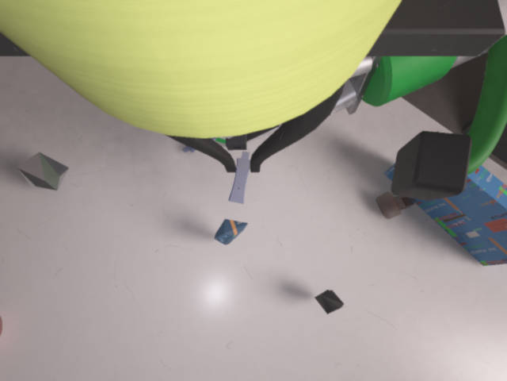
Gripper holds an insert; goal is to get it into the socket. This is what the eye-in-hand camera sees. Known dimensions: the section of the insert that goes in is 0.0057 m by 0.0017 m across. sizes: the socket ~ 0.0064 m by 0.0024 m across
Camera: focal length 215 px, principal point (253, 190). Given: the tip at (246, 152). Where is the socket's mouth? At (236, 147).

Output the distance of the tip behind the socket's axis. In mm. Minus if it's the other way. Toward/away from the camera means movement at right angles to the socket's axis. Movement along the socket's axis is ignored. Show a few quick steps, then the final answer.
Tip at (246, 152), socket at (236, 147)
Gap along the axis ≈ 3.1 mm
Pushed straight in, it lands at (246, 148)
Its miss has a component of 0.4 px away from the viewer
Scale that way ≈ 0.51 px/mm
Offset = 0.4 / 0.51 = 0.8 mm
Answer: 0.8
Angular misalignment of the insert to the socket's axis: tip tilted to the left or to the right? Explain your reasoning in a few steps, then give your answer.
Tip at (246, 152)
30 mm back along its center line: (238, 190)
If it were straight, that would be at (245, 191)
The difference has a component of 7.6 px to the left
At about 1.38 px/mm, that's 7.6 / 1.38 = 5.5 mm
Its back end leans asin(5.5 / 30) = 11° that way, so its tip points to the right
Answer: Right
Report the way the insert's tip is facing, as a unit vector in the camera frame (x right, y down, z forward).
[0.18, -0.97, 0.18]
